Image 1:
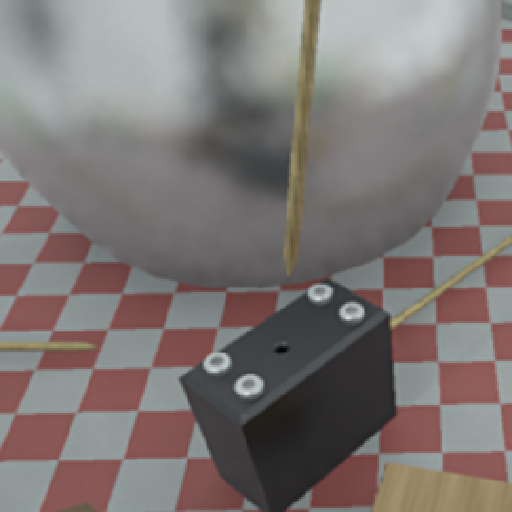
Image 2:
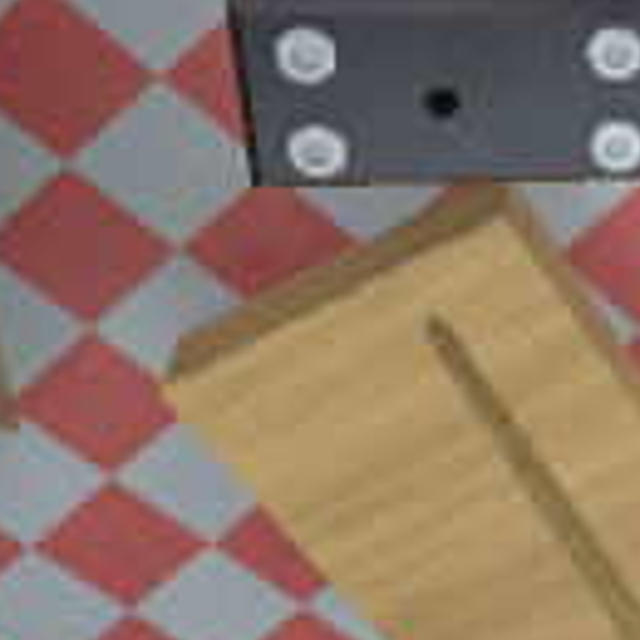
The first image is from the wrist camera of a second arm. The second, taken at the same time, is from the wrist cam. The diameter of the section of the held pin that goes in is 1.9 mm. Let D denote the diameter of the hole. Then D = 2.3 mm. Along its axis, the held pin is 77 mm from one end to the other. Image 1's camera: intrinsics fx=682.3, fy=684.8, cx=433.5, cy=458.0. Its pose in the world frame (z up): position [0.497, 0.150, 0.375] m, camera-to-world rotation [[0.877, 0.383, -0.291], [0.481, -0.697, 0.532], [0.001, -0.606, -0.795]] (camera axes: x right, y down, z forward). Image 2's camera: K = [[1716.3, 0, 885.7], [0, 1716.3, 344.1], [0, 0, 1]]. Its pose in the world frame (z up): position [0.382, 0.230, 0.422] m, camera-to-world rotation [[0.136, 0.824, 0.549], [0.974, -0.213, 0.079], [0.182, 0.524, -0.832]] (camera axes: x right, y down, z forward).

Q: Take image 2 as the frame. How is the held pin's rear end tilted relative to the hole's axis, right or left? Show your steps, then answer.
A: Tip at (426, 316)
30 mm back along its center line: (586, 552)
If it were straight, that would be at (405, 590)
The difference has a component of 177.8 px right
At about 18.0 px/mm, that's 177.8 / 18.0 = 9.9 mm
Its rear end leans asin(9.9 / 30) = 19° that way, so its tip points left
Answer: Right

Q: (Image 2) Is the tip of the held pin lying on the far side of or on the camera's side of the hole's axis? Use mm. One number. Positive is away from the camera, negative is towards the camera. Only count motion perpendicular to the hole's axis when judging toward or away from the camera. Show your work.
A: Image 2: tip at (426, 316), hole at (442, 105)
Image 1: tip at (288, 275), hole at (281, 347)
Let g be the gap along the axis, d the offset away from image 2's camera, and s the offset to the right in image 2
s ≈ 0.1 mm
In image 2 it looks 14.8 mm out along the axis: 0.41 g + 0.91 d = 14.8
In image 1 it looks 9.5 mm out along the axis: 0.74 g - 0.61 d + 0.28 s = 9.5
Solving: g = 19.1 mm, d = 7.7 mm
Answer: 7.7
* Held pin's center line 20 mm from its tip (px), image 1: (302, 121)
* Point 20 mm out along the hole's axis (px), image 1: (257, 245)
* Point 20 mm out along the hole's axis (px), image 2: (432, 226)
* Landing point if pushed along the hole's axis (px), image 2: (436, 193)
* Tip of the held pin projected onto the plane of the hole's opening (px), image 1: (308, 372)

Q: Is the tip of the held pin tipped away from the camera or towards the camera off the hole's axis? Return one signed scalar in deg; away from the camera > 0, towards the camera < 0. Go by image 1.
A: -12

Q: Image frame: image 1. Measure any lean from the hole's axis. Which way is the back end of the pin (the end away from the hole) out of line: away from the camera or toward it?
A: Away from the camera

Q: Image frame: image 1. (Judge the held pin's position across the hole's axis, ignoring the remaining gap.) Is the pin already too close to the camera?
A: Yes
